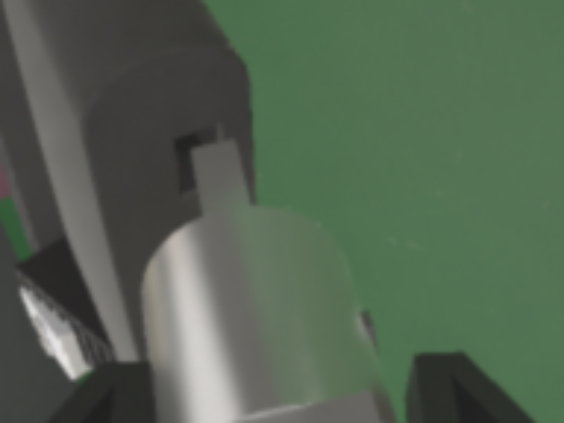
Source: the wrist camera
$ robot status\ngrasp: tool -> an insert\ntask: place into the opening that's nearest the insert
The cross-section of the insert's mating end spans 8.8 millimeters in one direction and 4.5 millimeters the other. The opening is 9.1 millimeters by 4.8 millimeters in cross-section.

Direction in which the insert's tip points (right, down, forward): [-0.19, -0.65, 0.74]
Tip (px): (220, 173)
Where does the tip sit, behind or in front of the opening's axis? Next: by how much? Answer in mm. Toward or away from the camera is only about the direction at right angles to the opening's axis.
5.0 mm in front
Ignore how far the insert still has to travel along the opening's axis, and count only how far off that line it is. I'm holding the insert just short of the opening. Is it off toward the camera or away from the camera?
It's off toward the camera.
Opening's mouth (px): (200, 162)
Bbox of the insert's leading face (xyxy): [191, 138, 247, 206]
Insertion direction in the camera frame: [-0.43, -0.66, 0.61]
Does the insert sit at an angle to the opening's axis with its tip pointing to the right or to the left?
Right
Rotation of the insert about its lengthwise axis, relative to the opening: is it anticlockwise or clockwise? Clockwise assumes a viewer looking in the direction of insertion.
Anticlockwise
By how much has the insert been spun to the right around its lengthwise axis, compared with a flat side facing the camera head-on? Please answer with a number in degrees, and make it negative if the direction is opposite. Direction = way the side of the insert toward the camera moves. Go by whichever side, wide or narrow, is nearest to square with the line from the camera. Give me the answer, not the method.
-2
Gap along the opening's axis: 6.7 mm
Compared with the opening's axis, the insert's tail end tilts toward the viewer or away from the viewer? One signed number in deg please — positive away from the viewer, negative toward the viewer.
-10
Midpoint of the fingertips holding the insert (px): (282, 381)
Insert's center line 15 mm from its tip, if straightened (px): (284, 282)
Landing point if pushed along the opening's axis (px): (195, 130)
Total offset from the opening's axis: 5.1 mm
